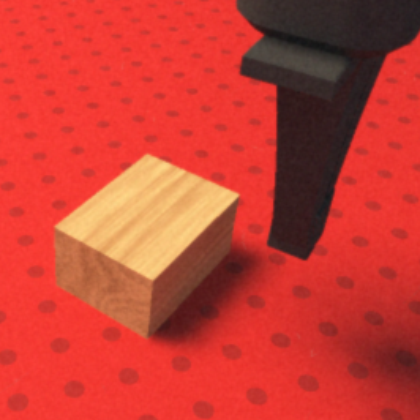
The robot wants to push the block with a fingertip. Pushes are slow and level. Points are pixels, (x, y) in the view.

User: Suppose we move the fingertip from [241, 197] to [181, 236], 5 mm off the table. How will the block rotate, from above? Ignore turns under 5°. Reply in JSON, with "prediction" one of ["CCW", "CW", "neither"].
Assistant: {"prediction": "neither"}
